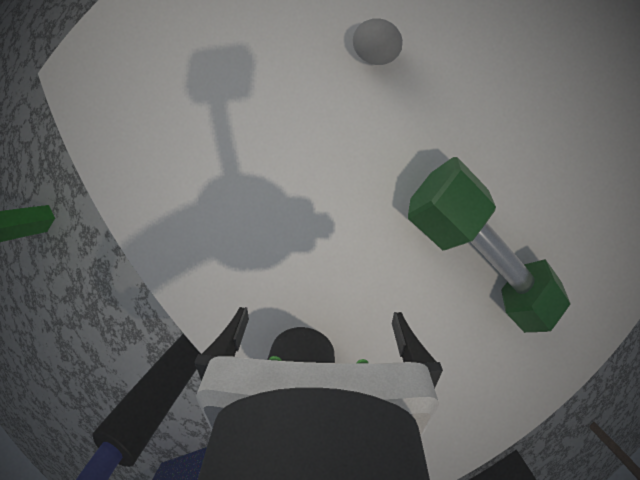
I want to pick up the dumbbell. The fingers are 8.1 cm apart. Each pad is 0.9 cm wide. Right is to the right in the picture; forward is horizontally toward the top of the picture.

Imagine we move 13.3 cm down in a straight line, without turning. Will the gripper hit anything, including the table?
Yes
